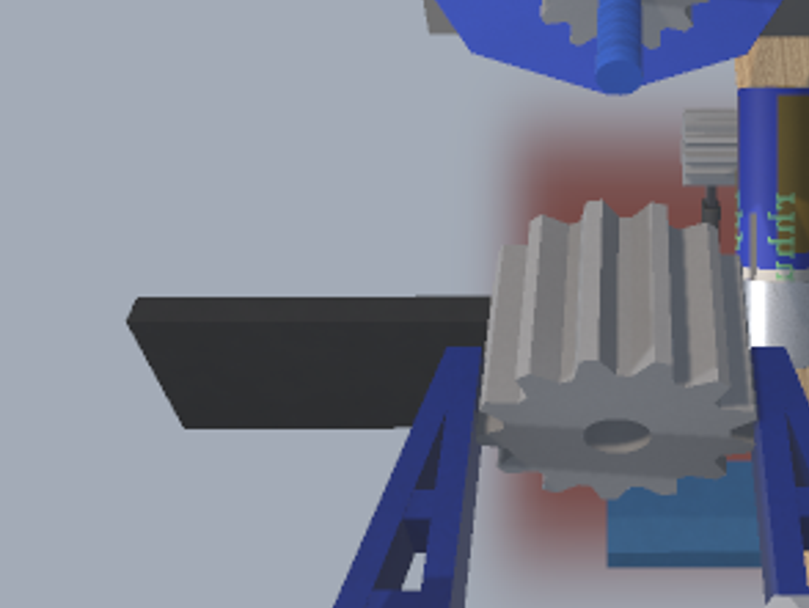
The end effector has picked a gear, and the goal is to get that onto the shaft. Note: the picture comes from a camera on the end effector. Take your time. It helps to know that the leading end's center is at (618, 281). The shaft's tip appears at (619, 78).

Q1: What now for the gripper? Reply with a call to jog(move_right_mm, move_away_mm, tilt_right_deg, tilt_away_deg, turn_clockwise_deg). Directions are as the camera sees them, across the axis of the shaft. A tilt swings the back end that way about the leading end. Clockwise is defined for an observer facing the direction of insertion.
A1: jog(0.0, -0.1, 0, 0, 0)
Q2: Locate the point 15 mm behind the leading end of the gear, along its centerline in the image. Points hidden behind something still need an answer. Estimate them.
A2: (617, 378)
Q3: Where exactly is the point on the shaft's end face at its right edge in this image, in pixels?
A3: (643, 78)
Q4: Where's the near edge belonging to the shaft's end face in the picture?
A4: (619, 60)
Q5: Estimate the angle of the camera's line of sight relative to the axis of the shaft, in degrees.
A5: 42
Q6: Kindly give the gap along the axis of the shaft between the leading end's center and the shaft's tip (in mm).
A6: 41
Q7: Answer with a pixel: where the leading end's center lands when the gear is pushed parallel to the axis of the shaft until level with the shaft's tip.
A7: (619, 78)
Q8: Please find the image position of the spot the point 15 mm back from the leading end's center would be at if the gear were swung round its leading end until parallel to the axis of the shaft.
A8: (618, 378)
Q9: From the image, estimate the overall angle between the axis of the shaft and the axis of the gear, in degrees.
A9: 0
